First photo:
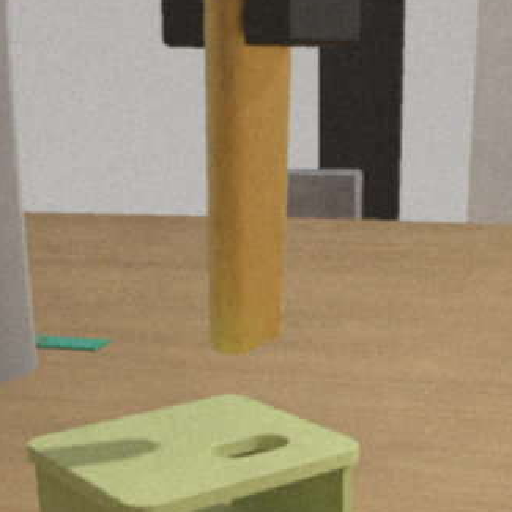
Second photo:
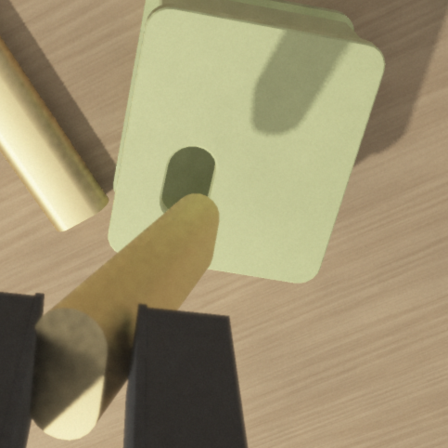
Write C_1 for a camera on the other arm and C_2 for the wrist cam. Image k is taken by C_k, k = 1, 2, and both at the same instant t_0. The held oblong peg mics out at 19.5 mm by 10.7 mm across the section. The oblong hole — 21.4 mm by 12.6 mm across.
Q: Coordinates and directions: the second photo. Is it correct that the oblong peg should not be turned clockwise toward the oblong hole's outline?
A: No

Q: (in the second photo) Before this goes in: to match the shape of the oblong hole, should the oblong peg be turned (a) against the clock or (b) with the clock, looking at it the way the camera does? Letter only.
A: b

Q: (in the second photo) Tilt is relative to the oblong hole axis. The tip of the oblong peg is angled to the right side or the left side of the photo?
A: It is angled to the right side.

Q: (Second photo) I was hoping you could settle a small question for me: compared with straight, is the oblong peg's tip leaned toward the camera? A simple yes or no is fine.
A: No

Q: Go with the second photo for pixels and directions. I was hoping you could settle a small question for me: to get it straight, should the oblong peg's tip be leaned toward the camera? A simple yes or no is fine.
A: Yes

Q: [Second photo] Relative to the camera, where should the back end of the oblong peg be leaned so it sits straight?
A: Away from the camera
